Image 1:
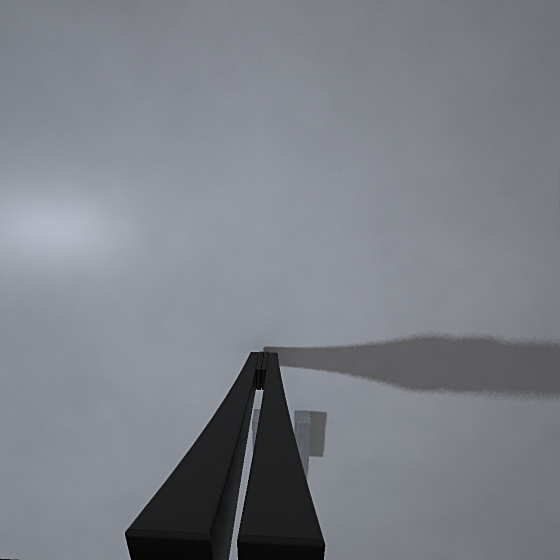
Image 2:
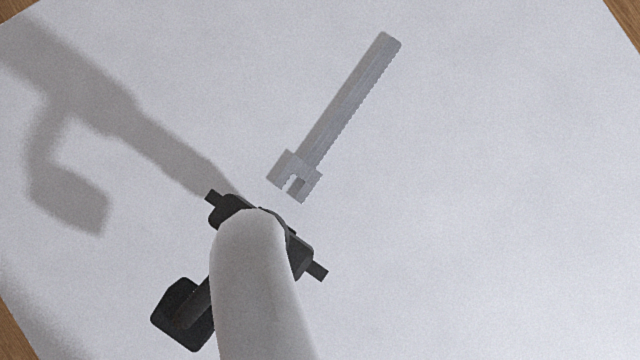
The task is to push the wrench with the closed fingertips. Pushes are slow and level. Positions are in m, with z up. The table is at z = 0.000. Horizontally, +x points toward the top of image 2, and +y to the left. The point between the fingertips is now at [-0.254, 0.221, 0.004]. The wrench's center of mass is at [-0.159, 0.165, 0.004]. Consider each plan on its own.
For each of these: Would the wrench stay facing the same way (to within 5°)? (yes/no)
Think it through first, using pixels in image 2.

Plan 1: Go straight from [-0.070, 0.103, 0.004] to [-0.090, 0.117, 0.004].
Center of mass: [337, 124]
Path: [406, 25] to [391, 47]
The line of the push goes through the center of mass.
That leaves almost no lever to turn it.
Answer: yes

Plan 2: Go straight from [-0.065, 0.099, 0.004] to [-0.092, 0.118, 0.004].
Center of mass: [337, 124]
Path: [411, 19] to [390, 49]
The line of the push goes through the center of mass.
That leaves almost no lever to turn it.
Answer: yes

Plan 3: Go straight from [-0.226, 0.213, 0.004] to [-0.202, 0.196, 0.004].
Center of mass: [337, 124]
Path: [283, 200] to [303, 172]
The line of the push goes through the center of mass.
That leaves almost no lever to turn it.
Answer: yes
